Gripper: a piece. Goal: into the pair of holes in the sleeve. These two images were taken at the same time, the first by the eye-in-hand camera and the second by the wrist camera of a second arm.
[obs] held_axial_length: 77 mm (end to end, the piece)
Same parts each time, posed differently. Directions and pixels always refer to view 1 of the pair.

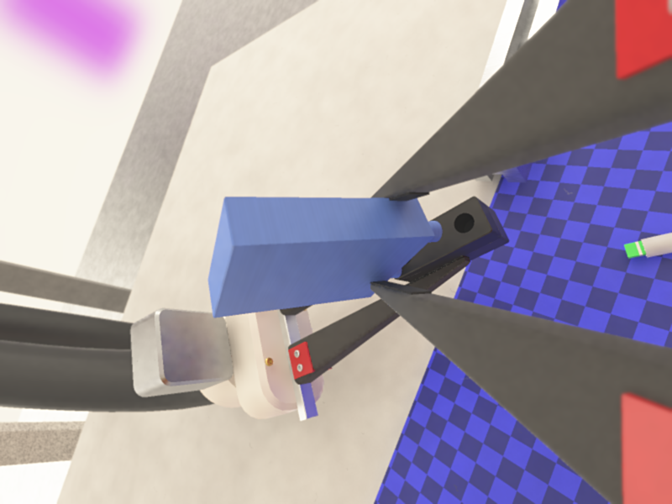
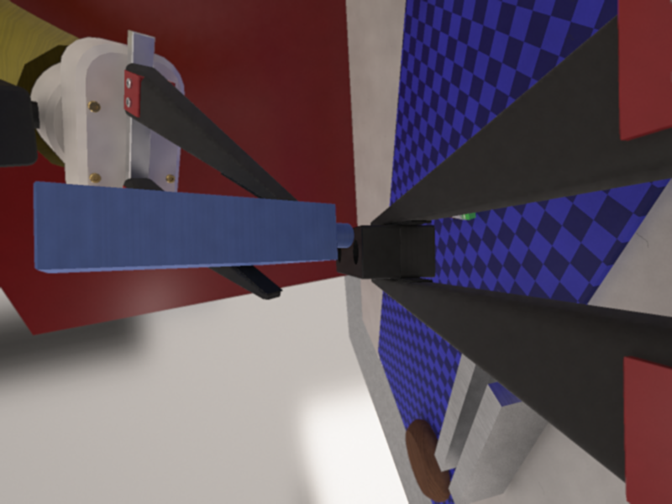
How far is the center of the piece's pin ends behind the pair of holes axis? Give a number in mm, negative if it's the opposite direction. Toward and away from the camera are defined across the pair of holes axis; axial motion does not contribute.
0.2
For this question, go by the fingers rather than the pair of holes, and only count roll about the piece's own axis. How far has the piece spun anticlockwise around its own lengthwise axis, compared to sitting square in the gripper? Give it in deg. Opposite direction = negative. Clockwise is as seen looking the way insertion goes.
31
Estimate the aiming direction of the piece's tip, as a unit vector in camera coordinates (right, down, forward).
[0.89, -0.06, 0.45]

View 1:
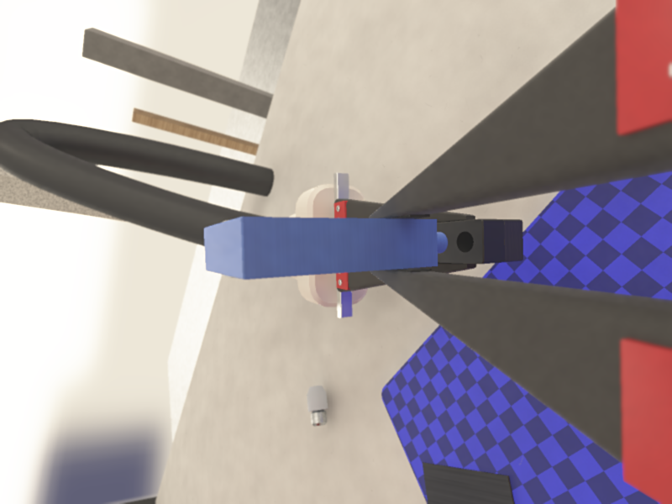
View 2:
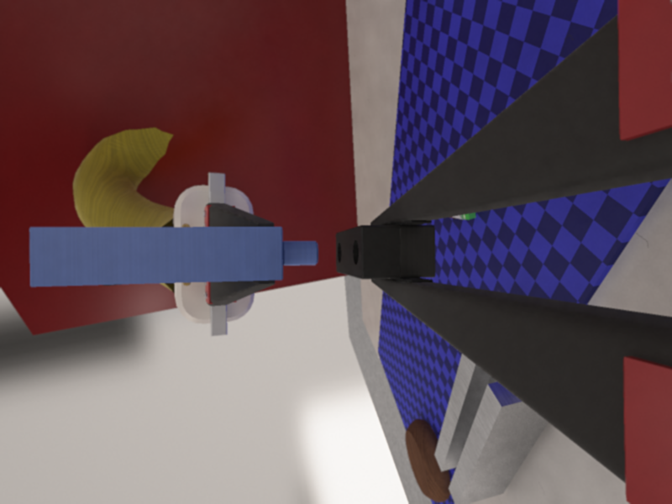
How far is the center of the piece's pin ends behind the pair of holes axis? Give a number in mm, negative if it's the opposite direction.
0.0
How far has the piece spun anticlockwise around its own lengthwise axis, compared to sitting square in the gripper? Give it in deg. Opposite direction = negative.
0
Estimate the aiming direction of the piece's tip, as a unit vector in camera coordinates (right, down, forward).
[0.87, -0.03, 0.50]

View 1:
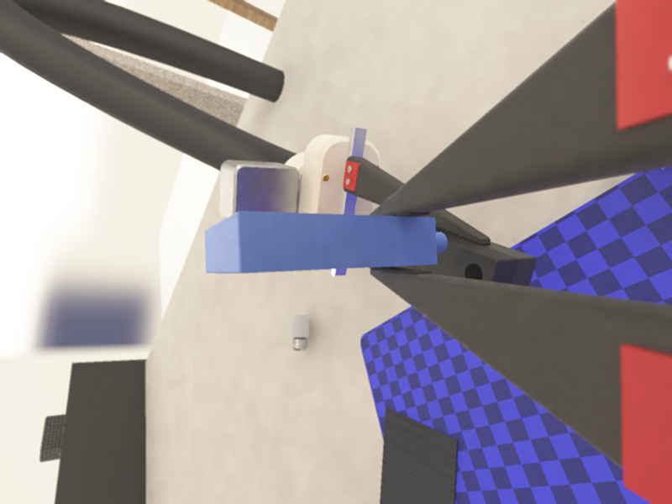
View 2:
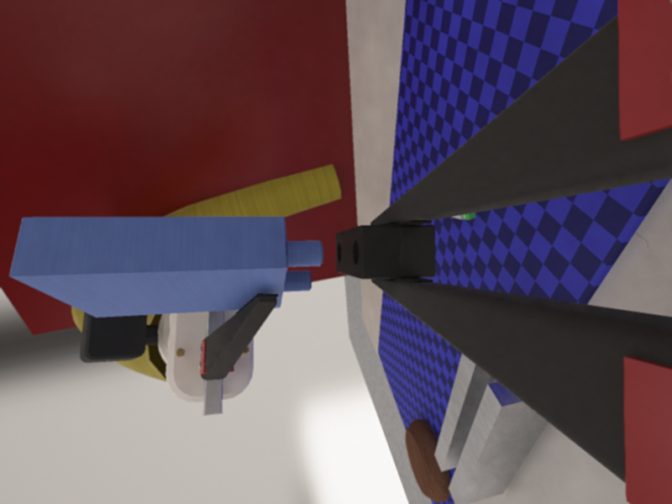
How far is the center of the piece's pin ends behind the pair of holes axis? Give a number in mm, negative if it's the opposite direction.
4.2
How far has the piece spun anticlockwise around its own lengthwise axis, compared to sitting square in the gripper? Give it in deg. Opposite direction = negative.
3
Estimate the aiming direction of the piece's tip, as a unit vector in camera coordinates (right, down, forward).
[0.88, -0.02, 0.48]

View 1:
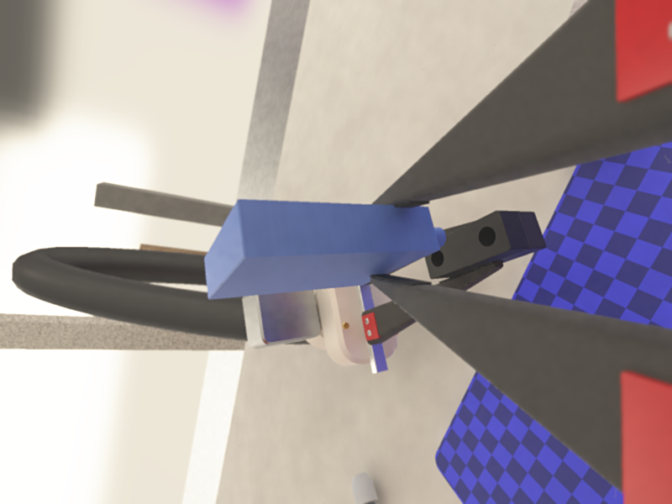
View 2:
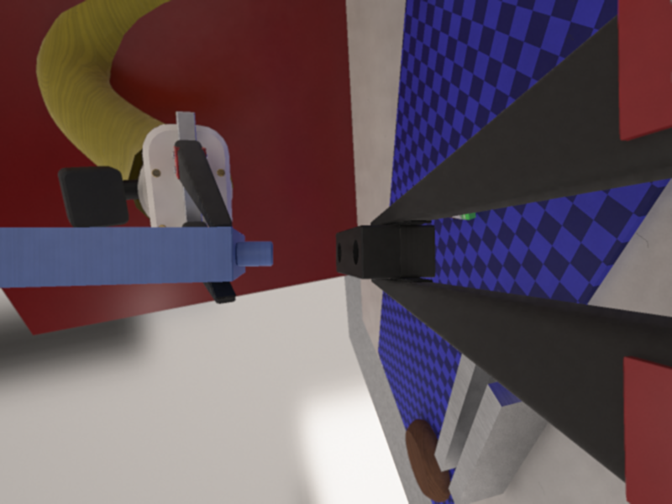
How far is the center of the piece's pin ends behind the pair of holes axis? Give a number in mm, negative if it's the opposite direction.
0.0
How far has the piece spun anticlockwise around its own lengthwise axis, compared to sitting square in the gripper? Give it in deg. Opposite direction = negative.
18
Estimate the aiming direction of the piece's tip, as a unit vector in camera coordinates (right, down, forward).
[0.87, -0.03, 0.50]
